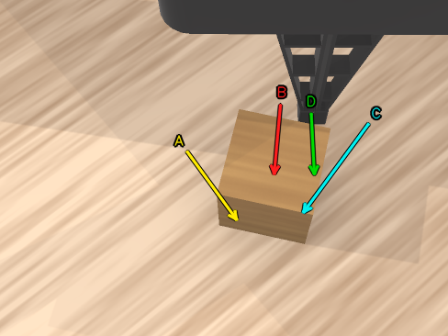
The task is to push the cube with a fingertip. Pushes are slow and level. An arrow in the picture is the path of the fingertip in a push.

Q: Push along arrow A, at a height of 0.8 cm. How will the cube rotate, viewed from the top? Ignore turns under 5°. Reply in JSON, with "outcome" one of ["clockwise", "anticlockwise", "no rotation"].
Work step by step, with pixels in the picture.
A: The push goes from (187, 151) to (236, 219).
In the picture, it goes mostly down.
The center of mass is at (272, 178). Projected to the push's height, it's at (271, 188).
The push's line passes left of the center of mass.
Pushing down, left of the center of mass, turns it counterclockwise.
Answer: {"outcome": "anticlockwise"}
